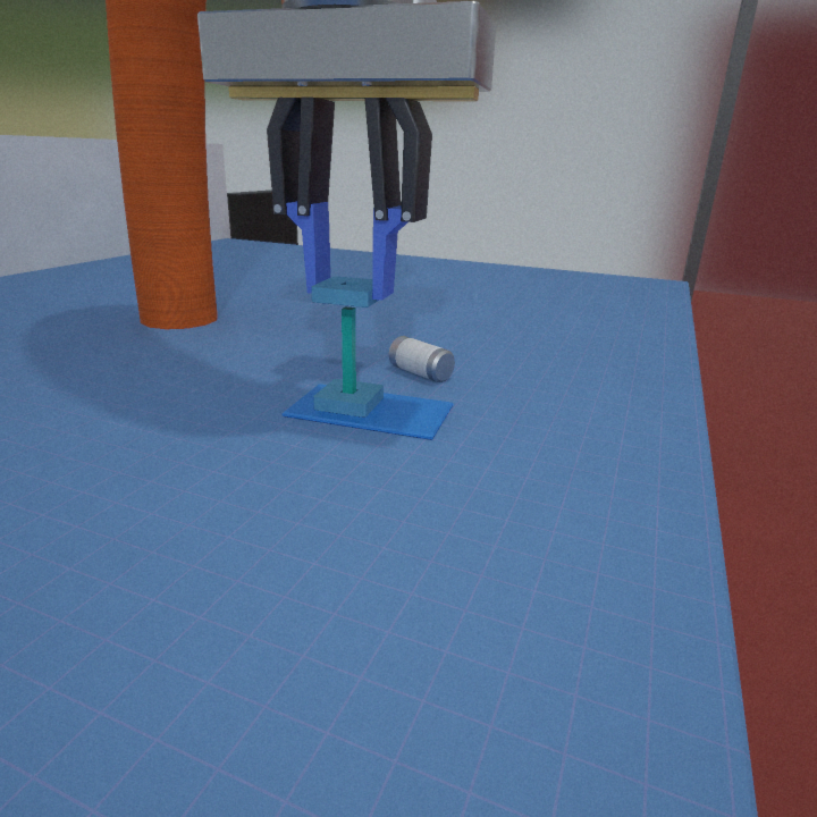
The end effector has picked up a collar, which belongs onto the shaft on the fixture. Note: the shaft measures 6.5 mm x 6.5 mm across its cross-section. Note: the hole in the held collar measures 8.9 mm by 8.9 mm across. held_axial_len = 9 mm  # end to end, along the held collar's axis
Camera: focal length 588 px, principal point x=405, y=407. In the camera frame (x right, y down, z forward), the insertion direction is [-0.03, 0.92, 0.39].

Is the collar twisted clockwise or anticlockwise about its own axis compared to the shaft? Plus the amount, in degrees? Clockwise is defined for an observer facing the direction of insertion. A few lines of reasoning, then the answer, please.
Across its lower end, its midline runs from x=323, y=295 to x=377, y=301
Matched to the shaft, that would run from x=323, y=295 to x=377, y=301
So it's rolled about 0°
Final answer: 0°
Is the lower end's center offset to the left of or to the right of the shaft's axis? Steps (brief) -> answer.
Lower end at x=350, y=298, shaft at x=348, y=308
Gap along the axis ≈ 5.9 mm
Pushed straight on, it lands at x=350, y=308
Its miss has a component of 1.8 px to the right
Scale that way ≈ 1.69 px/mm
Offset = 1.8 / 1.69 = 1.1 mm
Final answer: Right
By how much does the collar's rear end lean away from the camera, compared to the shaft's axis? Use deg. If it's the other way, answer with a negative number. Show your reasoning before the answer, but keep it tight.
If it were straight, the collar would be seen about 77° from end-on
It's seen about 77° from end-on
Its rear end leans 77 - 77 = 0°
Final answer: 0
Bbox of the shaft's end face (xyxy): [341, 306, 355, 310]
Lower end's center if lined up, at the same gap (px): x=348, y=298
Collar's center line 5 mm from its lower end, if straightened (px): x=350, y=290
